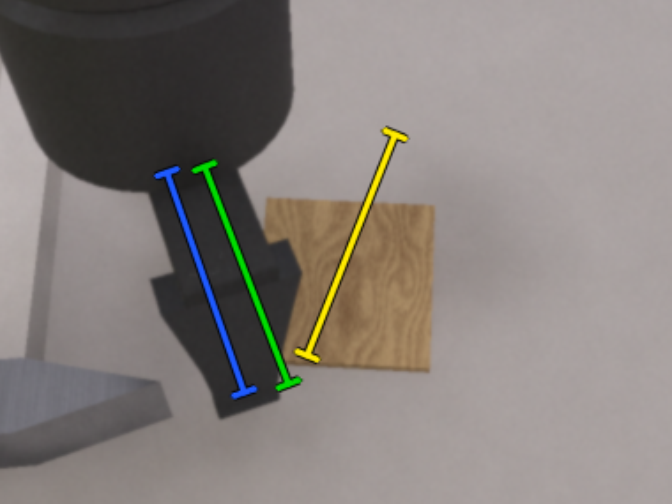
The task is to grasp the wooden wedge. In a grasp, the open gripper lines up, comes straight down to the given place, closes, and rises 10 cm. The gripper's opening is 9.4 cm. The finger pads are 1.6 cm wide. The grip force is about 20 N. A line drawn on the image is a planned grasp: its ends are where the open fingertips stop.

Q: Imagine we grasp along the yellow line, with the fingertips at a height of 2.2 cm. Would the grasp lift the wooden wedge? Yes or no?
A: No
